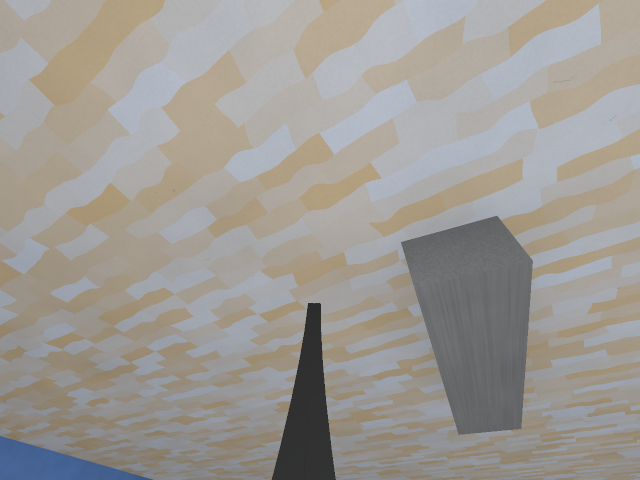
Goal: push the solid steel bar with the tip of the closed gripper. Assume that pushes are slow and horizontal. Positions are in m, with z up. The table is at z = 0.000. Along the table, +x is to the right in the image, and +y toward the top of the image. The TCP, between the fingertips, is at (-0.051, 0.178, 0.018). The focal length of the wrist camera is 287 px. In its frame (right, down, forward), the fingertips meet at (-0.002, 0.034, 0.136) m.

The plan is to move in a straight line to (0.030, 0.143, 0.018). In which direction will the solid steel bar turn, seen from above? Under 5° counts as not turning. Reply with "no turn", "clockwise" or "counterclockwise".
clockwise

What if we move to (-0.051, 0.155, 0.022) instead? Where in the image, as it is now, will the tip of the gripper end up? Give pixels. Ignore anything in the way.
(315, 345)

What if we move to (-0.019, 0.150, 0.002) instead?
(372, 320)

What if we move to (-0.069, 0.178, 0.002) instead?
(280, 286)
